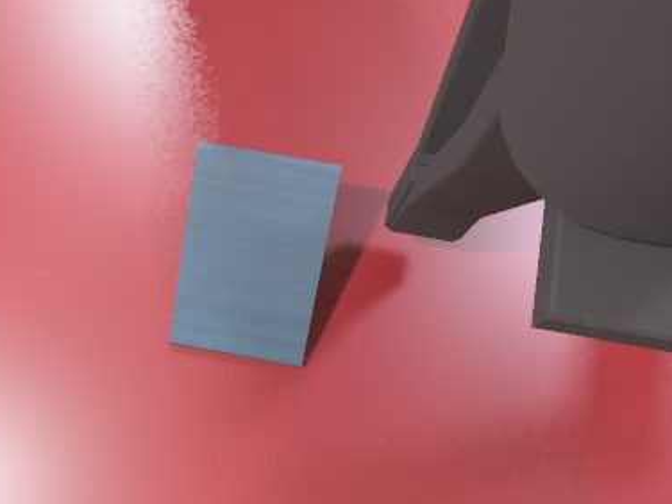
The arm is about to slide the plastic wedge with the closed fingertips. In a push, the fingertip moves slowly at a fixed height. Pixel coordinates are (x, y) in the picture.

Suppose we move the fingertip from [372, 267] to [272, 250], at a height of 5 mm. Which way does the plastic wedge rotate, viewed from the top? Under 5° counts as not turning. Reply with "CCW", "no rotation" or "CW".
no rotation
